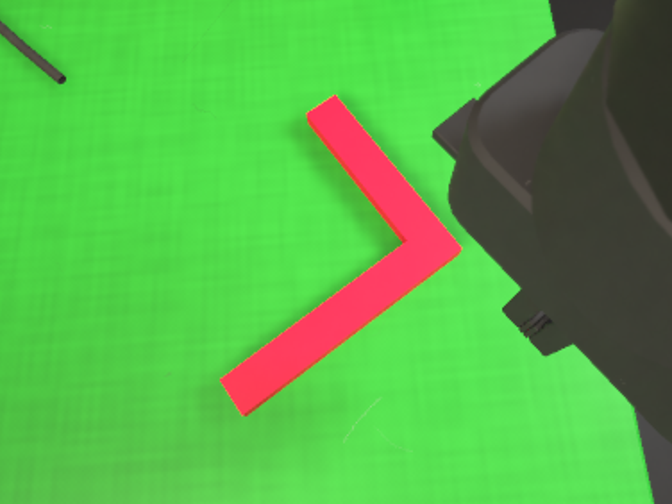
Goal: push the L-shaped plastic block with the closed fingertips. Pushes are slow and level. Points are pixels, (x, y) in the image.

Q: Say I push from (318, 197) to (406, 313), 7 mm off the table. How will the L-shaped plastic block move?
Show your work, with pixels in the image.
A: In the image, it goes mostly down.
The center of mass is at (355, 252).
The push's line passes through the center of mass.
Pushing down, through the center of mass, slides it with almost no turn.
Answer: It slides along with almost no turn.
